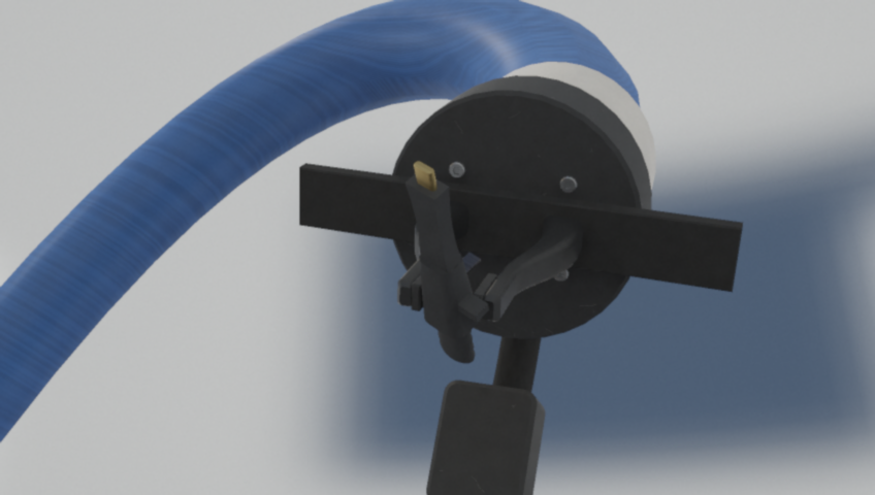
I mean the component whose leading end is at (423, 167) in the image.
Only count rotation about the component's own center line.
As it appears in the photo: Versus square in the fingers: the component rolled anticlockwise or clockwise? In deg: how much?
Clockwise, 25 degrees
